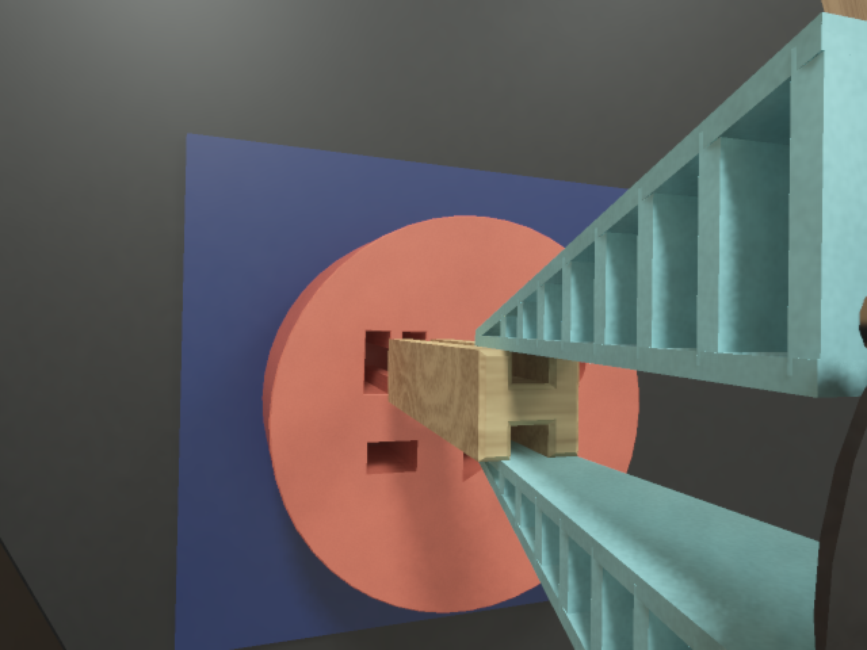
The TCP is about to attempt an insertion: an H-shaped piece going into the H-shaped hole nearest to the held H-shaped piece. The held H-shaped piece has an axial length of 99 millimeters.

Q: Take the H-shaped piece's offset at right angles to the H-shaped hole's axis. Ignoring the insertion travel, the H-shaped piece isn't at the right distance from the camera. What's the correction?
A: Bring it closer to the camera.
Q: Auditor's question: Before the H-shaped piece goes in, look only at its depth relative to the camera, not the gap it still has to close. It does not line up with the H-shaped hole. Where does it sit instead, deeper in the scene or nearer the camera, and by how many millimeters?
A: Deeper in the scene, 1.1 mm
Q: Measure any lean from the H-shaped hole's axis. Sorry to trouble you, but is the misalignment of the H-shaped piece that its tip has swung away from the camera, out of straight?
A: Yes
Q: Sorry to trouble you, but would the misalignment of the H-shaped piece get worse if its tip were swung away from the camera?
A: Yes
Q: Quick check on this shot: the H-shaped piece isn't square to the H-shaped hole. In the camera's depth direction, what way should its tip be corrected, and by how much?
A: Toward the camera, 4°
